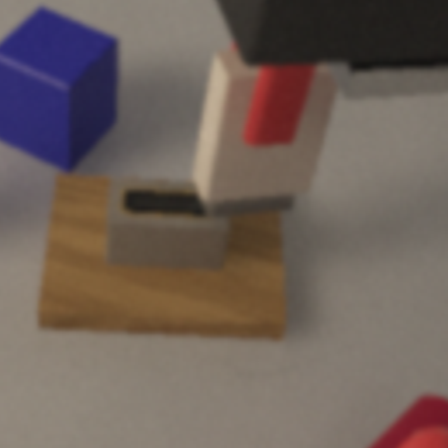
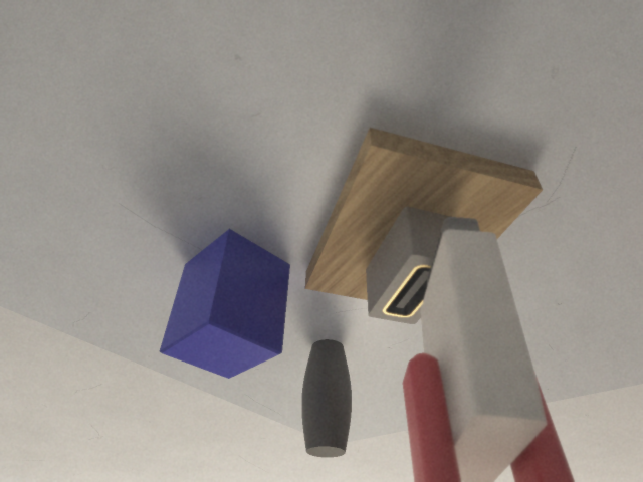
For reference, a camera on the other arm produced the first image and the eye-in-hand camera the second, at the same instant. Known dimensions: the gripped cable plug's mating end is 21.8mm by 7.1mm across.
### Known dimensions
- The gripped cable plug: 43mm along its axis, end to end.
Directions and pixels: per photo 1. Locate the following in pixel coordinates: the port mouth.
x=169, y=203

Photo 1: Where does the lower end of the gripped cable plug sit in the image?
x=247, y=204

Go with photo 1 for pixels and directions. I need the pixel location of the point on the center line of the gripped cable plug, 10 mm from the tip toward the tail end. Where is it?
x=254, y=173

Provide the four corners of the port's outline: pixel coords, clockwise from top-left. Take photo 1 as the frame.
x=123, y=188, x=215, y=193, x=215, y=217, x=121, y=212

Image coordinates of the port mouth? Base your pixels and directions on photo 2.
x=413, y=293

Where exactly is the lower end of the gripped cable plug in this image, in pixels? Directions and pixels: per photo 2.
x=450, y=253

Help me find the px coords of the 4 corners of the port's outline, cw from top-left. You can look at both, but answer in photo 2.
x=419, y=265, x=447, y=271, x=408, y=317, x=383, y=312

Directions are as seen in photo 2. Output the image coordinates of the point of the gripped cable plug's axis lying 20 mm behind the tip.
x=462, y=327

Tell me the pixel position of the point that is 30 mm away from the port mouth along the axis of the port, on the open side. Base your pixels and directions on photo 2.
x=429, y=410

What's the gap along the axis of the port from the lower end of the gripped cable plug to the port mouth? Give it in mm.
1.2 mm

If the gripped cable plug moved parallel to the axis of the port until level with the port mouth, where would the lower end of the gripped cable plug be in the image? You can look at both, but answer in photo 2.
x=449, y=249

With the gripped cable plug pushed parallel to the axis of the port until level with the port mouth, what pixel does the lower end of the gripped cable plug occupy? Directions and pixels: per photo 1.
x=246, y=207

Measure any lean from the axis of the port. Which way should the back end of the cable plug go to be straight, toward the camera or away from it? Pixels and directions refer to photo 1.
Toward the camera, by 5°.

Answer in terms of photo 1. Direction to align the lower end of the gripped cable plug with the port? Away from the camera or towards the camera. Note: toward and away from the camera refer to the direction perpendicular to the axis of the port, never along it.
Towards

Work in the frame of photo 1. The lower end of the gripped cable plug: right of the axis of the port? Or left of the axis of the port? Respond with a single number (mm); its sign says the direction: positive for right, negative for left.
18.8

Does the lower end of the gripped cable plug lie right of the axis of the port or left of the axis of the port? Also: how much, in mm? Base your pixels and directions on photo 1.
18.8 mm right

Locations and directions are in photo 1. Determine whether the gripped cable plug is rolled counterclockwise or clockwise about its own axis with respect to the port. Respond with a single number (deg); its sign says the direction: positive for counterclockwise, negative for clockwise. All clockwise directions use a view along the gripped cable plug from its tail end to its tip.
16

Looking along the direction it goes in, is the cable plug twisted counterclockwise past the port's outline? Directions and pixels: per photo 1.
Yes.

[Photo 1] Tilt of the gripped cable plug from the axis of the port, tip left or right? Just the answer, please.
Left

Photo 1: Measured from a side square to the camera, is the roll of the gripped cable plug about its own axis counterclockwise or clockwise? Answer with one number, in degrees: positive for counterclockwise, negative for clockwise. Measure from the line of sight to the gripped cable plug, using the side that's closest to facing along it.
26
